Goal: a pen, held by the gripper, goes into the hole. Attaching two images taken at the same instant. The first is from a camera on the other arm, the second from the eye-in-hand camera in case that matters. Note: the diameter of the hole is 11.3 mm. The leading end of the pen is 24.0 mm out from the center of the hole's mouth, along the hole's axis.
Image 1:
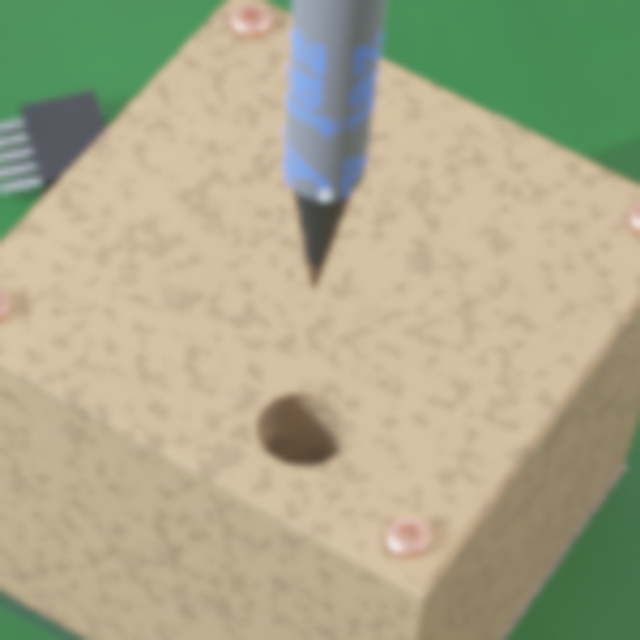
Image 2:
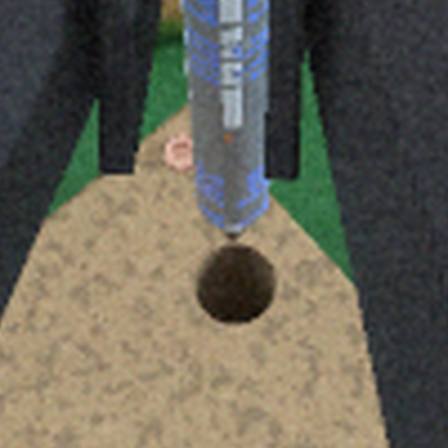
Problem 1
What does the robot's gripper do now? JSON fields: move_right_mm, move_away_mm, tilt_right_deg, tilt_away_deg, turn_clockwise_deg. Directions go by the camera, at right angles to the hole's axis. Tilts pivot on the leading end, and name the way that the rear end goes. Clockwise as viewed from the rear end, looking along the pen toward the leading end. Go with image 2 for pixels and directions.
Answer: {"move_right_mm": 0.0, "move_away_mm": 0.8, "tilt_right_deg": 0, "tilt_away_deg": 0, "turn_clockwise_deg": 0}
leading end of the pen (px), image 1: (313, 286)
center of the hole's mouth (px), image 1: (302, 429)
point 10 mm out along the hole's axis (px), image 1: (307, 375)
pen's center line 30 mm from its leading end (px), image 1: (333, 70)
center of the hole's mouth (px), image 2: (235, 284)
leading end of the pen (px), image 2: (233, 238)
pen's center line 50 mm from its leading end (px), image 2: (230, 98)
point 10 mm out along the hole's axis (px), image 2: (234, 263)
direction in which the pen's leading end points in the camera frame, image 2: [-0.06, 0.41, 0.91]
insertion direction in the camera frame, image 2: [-0.06, 0.41, 0.91]
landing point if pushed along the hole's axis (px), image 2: (235, 290)
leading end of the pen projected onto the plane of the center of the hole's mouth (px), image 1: (300, 424)
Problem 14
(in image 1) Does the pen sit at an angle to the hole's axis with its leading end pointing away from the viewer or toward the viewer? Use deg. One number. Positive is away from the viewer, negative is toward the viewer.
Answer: 0
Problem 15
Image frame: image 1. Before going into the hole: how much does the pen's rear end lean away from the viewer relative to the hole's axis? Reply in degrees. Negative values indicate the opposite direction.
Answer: 0
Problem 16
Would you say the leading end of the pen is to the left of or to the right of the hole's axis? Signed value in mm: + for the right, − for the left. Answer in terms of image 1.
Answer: -0.3
